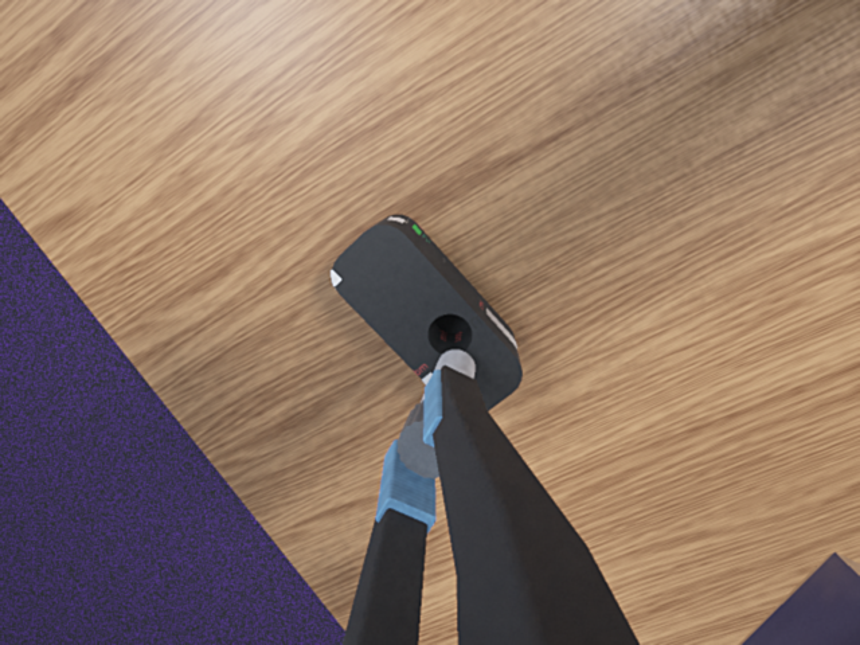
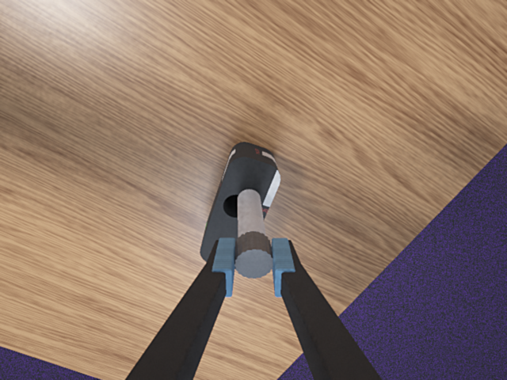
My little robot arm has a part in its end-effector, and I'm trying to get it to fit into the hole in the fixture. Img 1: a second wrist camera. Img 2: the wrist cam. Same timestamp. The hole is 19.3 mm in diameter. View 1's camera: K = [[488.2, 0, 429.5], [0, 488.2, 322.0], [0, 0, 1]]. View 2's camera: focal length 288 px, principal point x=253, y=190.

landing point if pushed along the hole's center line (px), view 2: x=248, y=195
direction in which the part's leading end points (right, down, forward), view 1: [0.17, -0.29, 0.94]

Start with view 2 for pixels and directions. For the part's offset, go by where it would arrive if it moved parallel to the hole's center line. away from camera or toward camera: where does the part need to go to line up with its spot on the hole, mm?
away from camera, 9 mm

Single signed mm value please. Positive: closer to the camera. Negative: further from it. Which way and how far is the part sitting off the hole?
9
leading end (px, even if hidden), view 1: x=456, y=366
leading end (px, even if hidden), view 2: x=248, y=198
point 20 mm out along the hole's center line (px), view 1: x=447, y=352
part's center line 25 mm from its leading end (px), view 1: x=448, y=391

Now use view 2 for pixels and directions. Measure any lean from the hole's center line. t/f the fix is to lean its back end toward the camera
true
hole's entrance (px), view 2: x=236, y=206
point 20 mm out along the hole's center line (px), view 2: x=235, y=219

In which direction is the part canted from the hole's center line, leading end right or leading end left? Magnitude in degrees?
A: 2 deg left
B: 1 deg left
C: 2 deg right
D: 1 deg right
A

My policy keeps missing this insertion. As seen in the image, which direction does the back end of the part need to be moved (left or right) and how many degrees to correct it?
Left, 2 degrees
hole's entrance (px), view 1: x=450, y=335
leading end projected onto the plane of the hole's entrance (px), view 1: x=456, y=362
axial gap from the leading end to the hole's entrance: 5 mm

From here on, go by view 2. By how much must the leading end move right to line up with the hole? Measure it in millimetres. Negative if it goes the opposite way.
-9
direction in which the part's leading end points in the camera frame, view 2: [-0.05, -0.48, 0.87]
